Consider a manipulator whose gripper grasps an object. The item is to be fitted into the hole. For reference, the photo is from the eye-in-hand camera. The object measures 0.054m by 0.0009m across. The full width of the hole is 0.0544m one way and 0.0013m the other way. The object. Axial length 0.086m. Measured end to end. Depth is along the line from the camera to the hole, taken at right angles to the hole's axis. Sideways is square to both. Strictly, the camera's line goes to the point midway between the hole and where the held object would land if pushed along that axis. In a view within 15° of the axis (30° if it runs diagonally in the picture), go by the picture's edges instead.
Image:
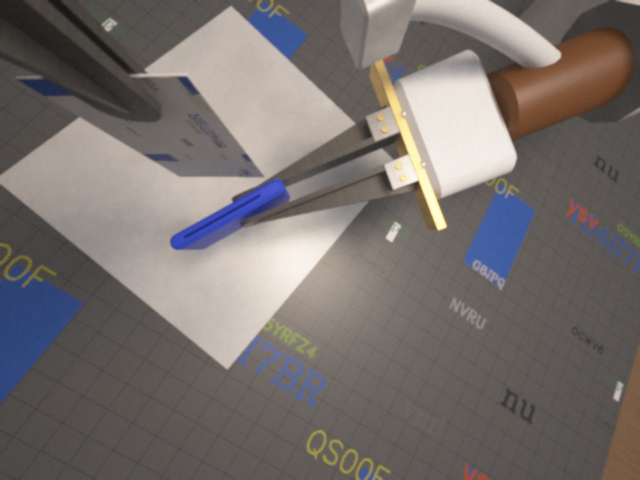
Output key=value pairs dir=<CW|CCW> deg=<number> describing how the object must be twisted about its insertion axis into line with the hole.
dir=CCW deg=30.9

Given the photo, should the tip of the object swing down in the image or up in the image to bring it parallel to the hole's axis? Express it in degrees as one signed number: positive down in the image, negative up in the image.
-2.5

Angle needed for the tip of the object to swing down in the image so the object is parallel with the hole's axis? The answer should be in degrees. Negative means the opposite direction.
-2.5

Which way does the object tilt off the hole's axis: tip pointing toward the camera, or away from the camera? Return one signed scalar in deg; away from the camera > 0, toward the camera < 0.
-5.8

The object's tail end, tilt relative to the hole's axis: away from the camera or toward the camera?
away

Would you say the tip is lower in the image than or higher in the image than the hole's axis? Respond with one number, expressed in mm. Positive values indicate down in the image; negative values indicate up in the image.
-22.1

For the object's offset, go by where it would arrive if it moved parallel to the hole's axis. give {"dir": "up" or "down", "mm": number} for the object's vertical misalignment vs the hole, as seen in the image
{"dir": "up", "mm": 22.1}
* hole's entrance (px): x=221, y=216
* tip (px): x=222, y=176
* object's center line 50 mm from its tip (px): x=172, y=135
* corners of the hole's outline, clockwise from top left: x=184, y=236, x=257, y=195, x=258, y=197, x=185, y=237
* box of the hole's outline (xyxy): [184, 195, 258, 237]
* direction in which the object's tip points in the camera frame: [0.07, 0.11, 0.99]
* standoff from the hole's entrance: 4.8 mm
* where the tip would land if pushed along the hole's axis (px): x=224, y=178
